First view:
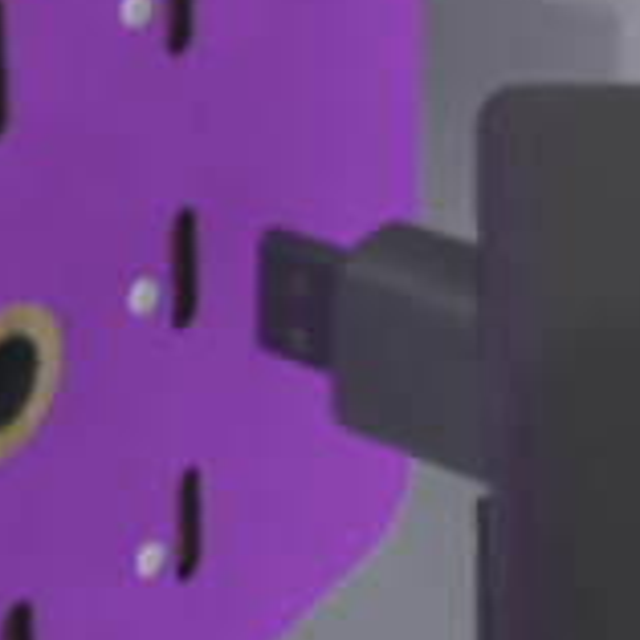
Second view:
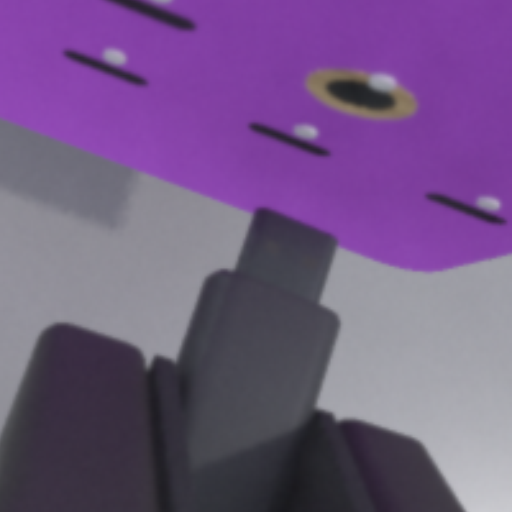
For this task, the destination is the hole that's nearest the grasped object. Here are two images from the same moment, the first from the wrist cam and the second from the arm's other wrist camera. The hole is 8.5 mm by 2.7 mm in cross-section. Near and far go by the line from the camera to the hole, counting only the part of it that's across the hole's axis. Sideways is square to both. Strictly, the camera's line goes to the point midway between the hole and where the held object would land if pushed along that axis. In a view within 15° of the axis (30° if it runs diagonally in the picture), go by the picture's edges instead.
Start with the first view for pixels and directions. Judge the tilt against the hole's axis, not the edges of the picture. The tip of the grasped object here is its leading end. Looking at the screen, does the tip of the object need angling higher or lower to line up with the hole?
Lower

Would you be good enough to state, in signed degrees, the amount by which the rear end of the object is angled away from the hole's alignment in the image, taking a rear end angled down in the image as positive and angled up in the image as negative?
+1.7°

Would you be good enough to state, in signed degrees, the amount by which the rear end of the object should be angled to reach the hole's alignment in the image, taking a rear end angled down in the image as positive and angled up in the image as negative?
-1.7°

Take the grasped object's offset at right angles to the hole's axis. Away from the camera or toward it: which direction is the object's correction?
Away from the camera.
